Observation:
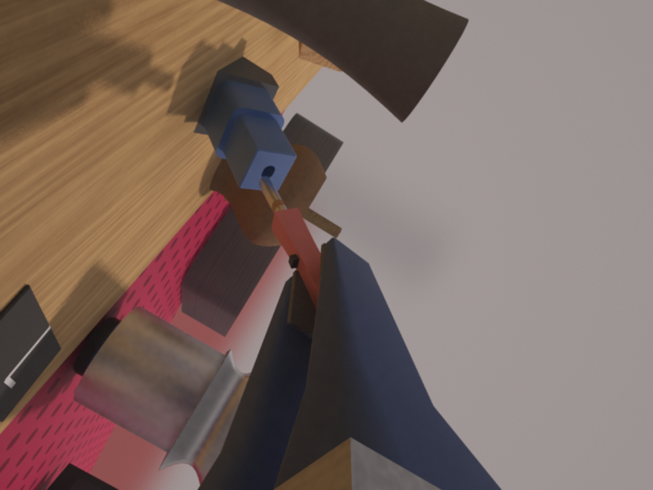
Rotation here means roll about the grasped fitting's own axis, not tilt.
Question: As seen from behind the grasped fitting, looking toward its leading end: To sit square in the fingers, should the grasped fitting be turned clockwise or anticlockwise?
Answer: clockwise
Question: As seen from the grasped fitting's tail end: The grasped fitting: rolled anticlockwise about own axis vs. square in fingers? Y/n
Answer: yes
